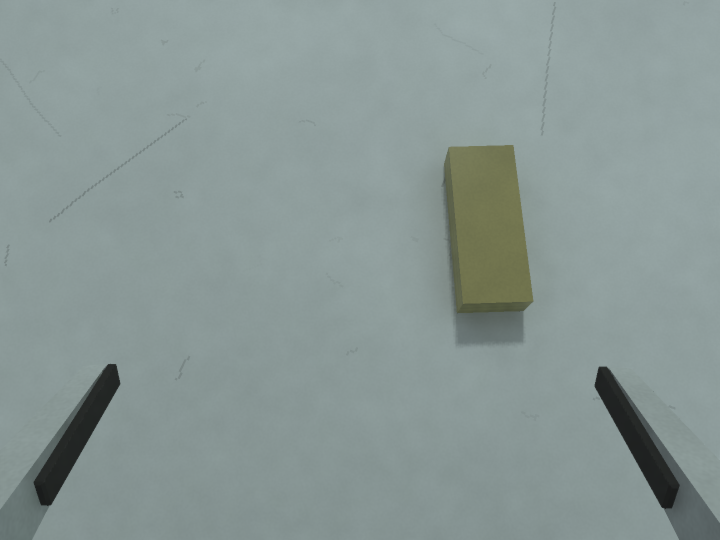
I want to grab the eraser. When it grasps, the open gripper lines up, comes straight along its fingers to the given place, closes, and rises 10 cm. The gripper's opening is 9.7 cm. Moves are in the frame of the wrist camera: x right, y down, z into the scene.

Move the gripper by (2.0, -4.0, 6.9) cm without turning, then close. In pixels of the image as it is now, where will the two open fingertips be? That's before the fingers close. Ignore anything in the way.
(269, 210) and (574, 212)

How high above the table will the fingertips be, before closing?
0.9 cm

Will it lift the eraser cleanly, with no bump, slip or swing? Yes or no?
Yes
